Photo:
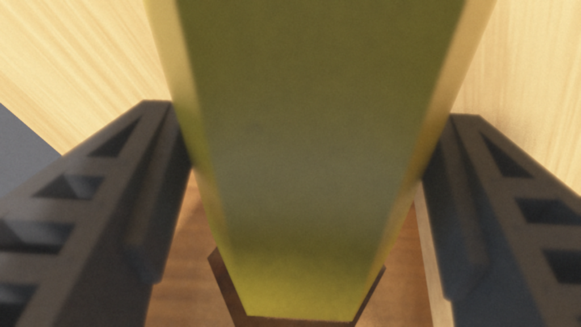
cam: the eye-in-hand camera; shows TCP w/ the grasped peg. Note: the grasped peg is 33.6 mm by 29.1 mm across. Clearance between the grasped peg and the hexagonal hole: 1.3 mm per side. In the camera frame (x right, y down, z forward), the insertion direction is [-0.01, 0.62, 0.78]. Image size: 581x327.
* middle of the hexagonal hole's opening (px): (296, 263)
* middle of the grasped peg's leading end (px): (302, 237)
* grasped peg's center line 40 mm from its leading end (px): (312, 55)
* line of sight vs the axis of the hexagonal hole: 25°
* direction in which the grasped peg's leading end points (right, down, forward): [0.00, 0.62, 0.78]
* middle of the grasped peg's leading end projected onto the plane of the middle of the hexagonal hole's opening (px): (301, 263)
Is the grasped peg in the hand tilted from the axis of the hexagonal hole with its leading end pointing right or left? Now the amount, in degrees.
0°
